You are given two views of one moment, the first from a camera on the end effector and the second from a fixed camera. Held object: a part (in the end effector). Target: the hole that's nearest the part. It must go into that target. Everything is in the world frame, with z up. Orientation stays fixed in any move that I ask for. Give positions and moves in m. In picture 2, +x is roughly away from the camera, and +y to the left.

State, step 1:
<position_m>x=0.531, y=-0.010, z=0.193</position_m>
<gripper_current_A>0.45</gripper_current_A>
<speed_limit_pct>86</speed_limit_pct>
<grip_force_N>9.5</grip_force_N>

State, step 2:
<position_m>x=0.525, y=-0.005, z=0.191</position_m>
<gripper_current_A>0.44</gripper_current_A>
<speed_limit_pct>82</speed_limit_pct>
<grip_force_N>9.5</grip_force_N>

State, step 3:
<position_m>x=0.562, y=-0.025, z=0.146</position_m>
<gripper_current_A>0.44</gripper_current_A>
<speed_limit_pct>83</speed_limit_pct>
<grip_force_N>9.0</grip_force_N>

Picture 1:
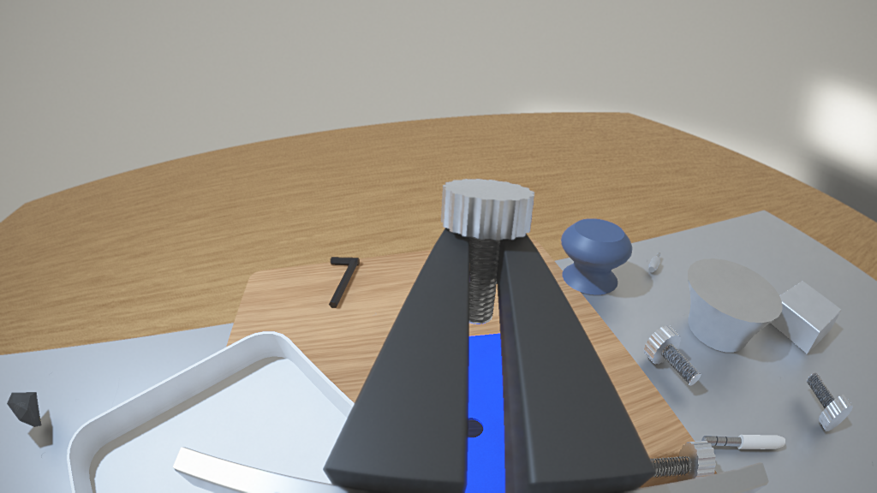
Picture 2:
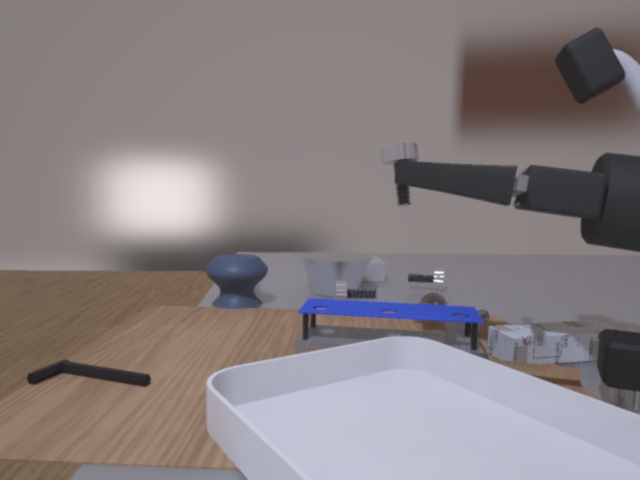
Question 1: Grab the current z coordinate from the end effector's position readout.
0.146 m

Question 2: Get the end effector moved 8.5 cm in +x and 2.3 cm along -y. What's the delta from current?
x=0.085, y=-0.023, z=0.000
